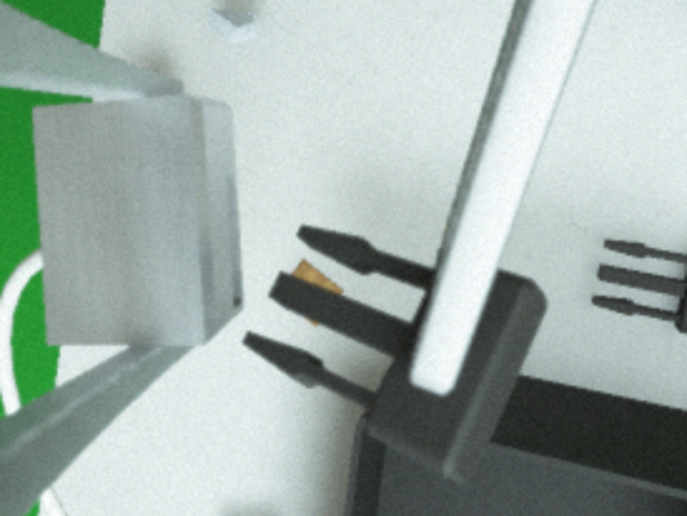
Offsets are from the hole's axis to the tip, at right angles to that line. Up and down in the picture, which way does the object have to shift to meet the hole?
Up
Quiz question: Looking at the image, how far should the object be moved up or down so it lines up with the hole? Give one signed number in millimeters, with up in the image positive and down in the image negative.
+10.1 mm
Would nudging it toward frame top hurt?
No
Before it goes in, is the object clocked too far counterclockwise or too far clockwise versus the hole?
clockwise
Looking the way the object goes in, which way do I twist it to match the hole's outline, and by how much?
Counterclockwise, 27°
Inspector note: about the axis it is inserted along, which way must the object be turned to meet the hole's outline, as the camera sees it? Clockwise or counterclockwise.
counterclockwise
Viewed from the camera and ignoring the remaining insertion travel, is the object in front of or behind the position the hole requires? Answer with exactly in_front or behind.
in_front
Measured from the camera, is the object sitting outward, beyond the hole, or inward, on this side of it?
Inward
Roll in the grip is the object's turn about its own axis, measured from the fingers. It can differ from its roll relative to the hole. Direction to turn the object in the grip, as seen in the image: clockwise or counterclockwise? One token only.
counterclockwise
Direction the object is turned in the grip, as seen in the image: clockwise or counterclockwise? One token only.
clockwise
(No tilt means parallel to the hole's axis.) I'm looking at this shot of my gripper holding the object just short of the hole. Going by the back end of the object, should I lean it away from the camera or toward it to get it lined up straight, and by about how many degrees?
Away from the camera, 30°
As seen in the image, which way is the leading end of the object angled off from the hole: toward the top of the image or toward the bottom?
top
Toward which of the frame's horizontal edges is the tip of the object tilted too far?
Toward the top edge
